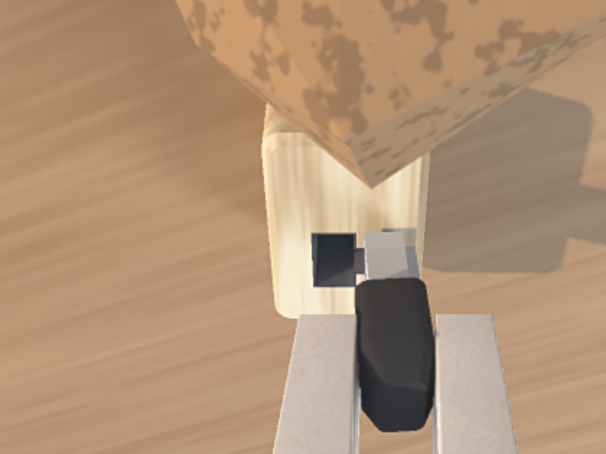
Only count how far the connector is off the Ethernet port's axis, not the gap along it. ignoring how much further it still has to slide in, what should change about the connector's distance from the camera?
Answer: make it farther
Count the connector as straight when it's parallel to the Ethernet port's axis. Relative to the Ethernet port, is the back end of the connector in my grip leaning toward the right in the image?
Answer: Yes
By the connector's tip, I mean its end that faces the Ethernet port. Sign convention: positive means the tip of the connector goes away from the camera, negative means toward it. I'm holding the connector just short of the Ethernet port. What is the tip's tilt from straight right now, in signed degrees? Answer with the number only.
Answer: 3
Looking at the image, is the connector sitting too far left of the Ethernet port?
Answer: No
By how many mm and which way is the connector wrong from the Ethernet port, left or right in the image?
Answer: 8.7 mm right
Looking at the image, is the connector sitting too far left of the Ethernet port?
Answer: No
